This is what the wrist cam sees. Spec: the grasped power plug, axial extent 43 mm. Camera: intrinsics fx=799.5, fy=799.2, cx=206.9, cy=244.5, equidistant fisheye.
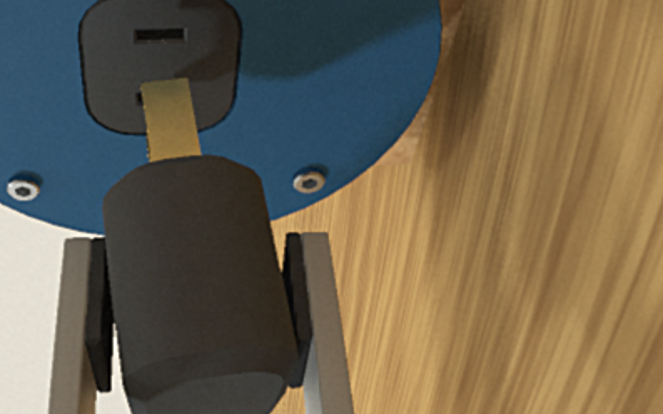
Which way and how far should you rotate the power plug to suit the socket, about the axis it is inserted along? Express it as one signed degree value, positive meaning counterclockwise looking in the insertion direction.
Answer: -2.5°
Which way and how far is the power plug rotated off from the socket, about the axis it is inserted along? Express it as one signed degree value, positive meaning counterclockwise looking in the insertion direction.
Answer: +2.5°
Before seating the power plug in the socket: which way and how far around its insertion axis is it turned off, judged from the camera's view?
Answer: counterclockwise 2.5°
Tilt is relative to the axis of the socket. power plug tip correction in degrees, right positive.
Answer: 5.2
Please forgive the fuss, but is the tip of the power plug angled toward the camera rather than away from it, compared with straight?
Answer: Yes
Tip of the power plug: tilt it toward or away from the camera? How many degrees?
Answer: Away, 8.8°
